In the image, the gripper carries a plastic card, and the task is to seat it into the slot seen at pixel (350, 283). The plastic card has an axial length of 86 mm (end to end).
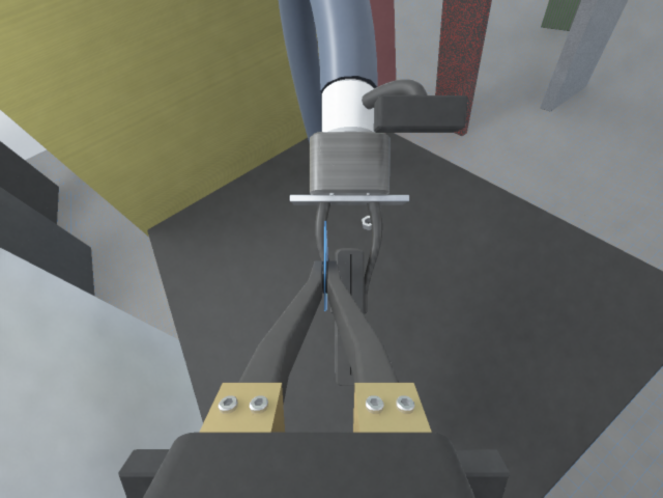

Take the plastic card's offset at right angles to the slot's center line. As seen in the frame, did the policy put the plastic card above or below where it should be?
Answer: Above
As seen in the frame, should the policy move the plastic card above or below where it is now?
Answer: Below
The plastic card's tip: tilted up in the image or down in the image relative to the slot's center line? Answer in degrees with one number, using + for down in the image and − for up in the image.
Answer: 13
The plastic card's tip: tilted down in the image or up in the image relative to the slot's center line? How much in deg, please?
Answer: down, 13°
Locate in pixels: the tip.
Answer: [327, 278]
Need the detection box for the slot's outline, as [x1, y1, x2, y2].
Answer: [350, 255, 351, 311]
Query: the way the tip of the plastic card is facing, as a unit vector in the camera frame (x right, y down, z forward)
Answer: [0.00, 0.20, 0.98]
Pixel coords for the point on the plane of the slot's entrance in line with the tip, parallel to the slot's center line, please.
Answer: [327, 276]
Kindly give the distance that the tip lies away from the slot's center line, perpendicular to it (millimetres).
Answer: 23.1 mm
